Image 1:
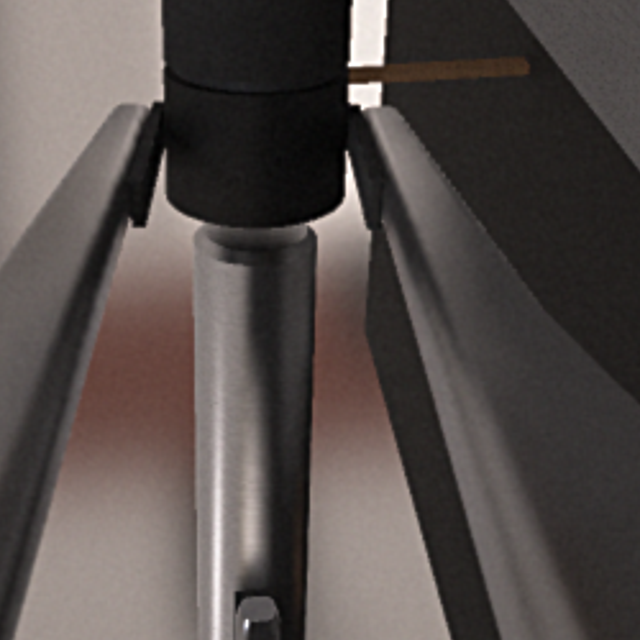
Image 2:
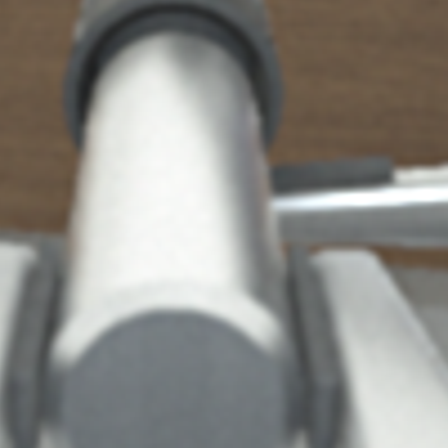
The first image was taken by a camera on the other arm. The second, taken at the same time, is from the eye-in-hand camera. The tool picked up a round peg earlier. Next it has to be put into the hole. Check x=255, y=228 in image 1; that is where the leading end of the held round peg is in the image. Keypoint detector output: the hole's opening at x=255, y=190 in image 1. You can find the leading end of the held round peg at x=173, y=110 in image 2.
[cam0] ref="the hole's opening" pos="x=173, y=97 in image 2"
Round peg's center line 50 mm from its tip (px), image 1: x=253, y=479
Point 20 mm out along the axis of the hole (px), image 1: x=254, y=299
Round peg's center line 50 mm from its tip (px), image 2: x=173, y=236
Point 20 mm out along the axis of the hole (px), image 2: x=173, y=138
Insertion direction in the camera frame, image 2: [0.01, -0.34, 0.94]
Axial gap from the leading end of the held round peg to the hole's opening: 6.7 mm
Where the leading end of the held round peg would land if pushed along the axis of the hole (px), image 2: x=173, y=97
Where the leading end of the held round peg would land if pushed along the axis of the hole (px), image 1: x=255, y=190
